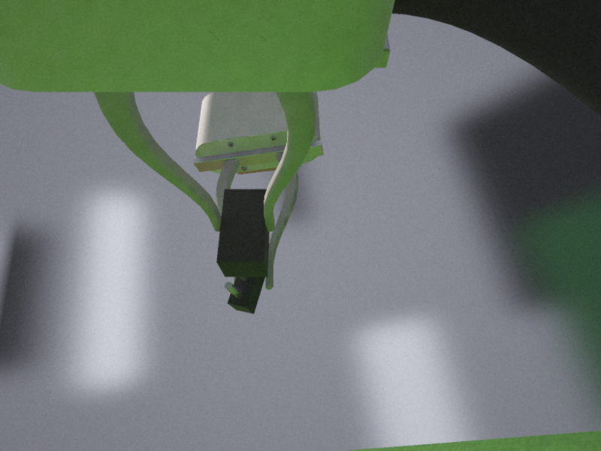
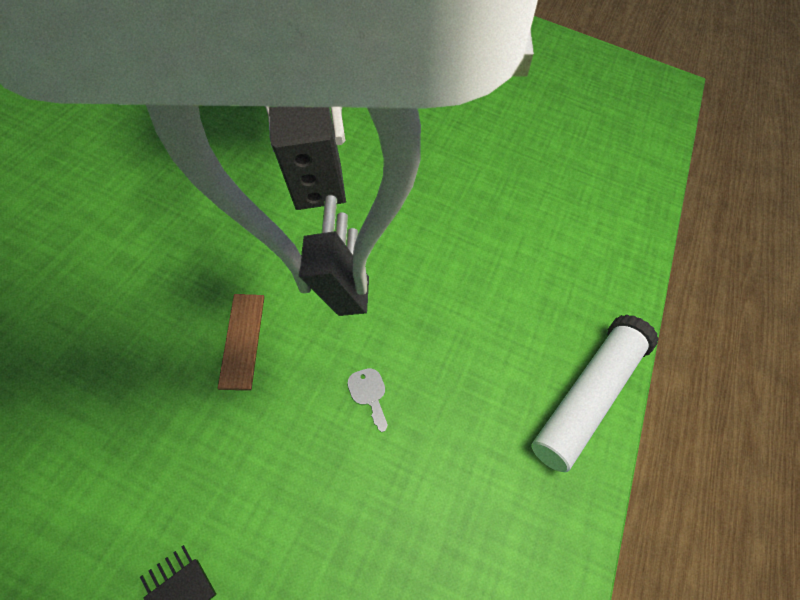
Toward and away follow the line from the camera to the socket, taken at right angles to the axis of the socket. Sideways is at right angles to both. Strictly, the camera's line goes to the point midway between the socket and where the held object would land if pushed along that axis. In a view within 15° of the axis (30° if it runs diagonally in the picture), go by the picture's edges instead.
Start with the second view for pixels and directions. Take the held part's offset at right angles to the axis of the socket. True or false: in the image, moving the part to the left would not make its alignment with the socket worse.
True

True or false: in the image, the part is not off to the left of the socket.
True

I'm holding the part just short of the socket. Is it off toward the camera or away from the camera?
It's off away from the camera.

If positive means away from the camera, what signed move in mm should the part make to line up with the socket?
-7 mm

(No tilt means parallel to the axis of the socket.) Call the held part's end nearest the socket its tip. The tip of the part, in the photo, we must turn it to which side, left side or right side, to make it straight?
left

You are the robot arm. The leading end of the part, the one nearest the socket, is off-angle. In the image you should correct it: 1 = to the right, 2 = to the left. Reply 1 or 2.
2

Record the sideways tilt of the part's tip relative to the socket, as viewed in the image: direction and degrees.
Right, 10.6°

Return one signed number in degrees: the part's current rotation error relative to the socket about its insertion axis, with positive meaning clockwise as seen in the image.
-14.6

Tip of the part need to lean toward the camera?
No

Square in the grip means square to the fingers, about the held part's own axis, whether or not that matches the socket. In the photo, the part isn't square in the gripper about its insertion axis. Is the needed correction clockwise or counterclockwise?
Clockwise

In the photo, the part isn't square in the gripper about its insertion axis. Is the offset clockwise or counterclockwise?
Counterclockwise
